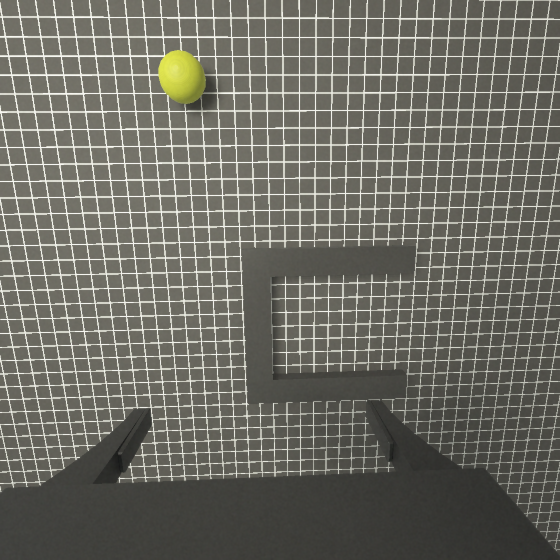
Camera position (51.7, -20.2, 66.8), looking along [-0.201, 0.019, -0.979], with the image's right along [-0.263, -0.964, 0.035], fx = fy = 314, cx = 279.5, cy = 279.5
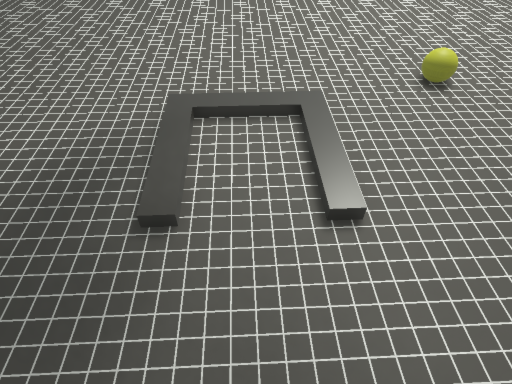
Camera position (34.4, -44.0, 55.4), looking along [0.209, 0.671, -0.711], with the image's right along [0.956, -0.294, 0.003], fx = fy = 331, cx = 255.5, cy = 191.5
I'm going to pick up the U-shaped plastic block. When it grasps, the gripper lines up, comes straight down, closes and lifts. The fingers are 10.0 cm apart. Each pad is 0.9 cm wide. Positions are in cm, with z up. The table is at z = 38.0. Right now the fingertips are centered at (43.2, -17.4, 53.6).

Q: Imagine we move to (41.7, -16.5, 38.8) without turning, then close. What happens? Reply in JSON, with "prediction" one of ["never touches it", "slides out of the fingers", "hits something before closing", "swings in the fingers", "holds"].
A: {"prediction": "holds"}
